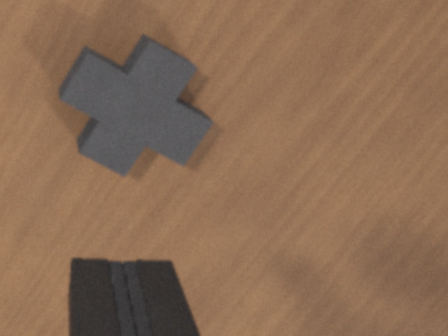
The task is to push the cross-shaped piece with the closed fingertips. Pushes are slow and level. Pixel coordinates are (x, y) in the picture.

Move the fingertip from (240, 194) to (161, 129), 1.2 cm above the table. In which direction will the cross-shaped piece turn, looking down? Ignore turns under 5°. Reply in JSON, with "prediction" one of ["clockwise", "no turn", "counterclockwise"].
{"prediction": "no turn"}
